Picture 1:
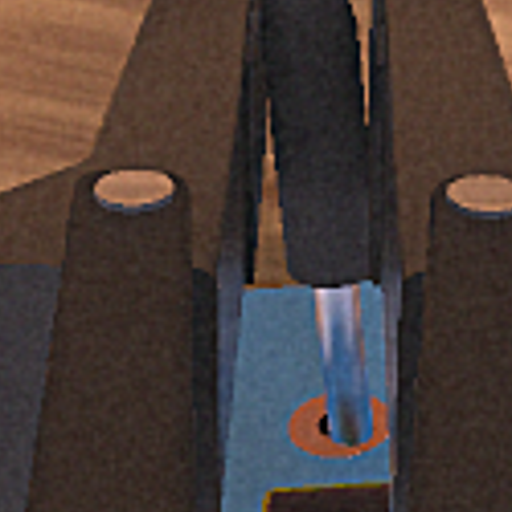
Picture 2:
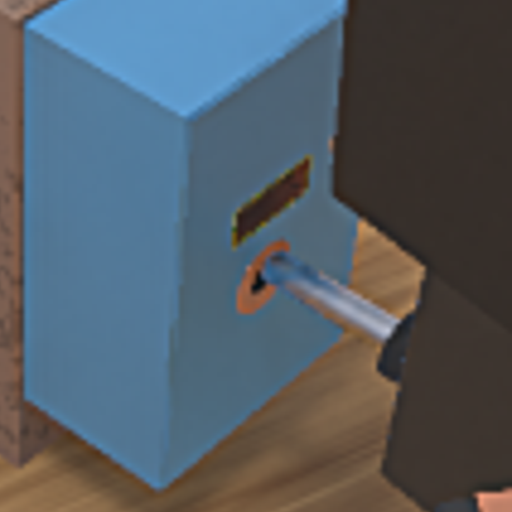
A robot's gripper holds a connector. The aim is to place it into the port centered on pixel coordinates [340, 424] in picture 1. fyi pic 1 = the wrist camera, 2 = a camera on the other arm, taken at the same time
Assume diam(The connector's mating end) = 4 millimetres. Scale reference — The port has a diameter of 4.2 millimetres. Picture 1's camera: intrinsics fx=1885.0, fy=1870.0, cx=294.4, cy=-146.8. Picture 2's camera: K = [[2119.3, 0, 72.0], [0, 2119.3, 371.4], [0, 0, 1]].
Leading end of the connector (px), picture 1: [351, 437]
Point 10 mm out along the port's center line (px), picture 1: [330, 330]
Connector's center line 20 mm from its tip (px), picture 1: [331, 242]
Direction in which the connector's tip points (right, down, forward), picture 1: [0.10, 0.94, 0.33]
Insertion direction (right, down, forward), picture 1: [0.10, 0.94, 0.33]
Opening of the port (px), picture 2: [263, 277]
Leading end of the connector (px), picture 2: [269, 262]
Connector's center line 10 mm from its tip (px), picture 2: [340, 306]
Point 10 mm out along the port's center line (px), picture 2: [333, 320]
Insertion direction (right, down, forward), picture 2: [-0.74, -0.50, 0.46]
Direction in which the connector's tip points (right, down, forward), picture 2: [-0.74, -0.50, 0.46]
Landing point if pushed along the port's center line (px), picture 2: [259, 257]
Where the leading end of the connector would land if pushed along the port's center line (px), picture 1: [353, 450]
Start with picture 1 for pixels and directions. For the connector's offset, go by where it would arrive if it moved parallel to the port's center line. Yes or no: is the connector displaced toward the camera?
Yes
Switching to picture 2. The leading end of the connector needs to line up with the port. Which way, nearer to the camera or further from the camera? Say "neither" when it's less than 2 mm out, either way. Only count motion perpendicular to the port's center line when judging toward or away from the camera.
Further
